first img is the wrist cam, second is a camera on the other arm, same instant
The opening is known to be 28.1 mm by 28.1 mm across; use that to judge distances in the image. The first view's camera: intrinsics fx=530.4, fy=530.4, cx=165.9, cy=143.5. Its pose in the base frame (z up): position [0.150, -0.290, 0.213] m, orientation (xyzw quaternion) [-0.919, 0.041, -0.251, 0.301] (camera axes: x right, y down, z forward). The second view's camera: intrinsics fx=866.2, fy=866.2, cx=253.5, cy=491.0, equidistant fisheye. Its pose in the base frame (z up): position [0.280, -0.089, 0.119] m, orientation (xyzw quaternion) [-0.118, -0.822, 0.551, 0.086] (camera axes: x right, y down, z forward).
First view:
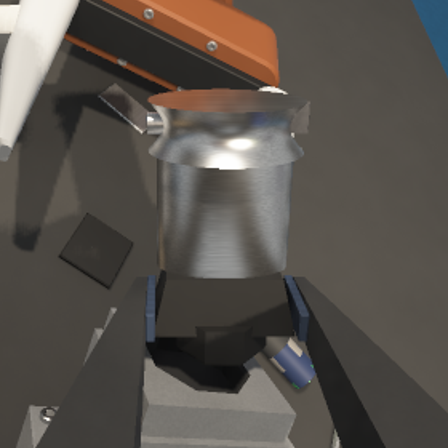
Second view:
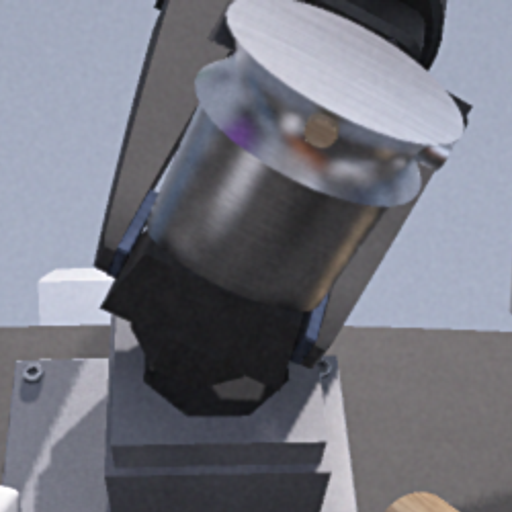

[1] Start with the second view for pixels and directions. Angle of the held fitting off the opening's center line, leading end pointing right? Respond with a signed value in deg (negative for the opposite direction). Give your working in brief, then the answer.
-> Leading end at (191, 337)
50 mm back along its center line: (294, 156)
If it were straight, that would be at (193, 144)
The difference has a component of 102.6 px right
At about 6.21 px/mm, that's 102.6 / 6.21 = 16.5 mm
Its rear end leans asin(16.5 / 50) = 19° that way, so its leading end points left
=> -19
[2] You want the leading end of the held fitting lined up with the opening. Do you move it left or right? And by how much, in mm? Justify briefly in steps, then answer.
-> Leading end at (191, 337), opening at (215, 357)
Gap along the axis ≈ 6.8 mm
Pushed straight in, it lands at (191, 357)
Its miss has a component of 24.3 px left
Scale that way ≈ 4.77 px/mm
Offset = 24.3 / 4.77 = 5.1 mm
=> right, 5.1 mm
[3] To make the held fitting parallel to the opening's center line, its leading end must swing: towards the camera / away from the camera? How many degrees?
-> away, 1°
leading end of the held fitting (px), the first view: (219, 337)
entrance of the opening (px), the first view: (196, 356)
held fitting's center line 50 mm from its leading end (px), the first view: (224, 173)
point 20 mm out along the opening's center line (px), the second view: (218, 293)
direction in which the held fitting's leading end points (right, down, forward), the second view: [-0.39, 0.47, 0.79]
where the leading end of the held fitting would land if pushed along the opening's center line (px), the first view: (211, 358)
